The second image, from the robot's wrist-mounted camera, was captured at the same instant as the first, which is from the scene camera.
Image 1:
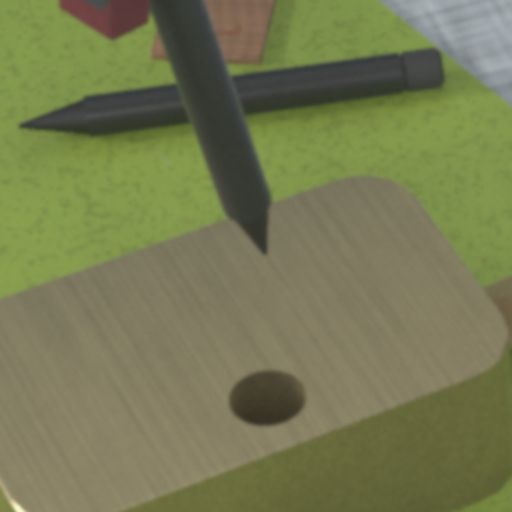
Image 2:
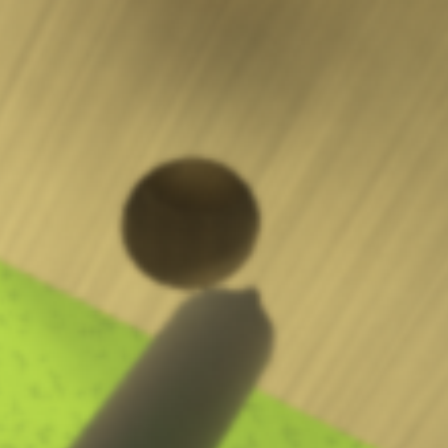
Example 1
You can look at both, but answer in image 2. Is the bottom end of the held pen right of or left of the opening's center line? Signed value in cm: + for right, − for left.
0.65
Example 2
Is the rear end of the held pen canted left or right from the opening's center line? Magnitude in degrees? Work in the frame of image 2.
left, 10°
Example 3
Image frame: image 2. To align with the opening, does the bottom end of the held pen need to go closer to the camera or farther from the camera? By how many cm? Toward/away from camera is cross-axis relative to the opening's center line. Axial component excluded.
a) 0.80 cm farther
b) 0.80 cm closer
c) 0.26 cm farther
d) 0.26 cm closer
c
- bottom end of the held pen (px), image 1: (265, 253)
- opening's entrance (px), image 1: (267, 398)
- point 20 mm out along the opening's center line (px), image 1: (257, 320)
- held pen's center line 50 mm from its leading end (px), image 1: (198, 64)
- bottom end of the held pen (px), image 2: (253, 291)
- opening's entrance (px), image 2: (189, 224)
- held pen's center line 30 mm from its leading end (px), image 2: (178, 401)
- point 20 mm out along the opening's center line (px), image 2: (181, 282)
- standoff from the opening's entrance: 3.01 cm
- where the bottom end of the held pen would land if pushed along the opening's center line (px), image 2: (256, 202)
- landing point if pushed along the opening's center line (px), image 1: (280, 371)
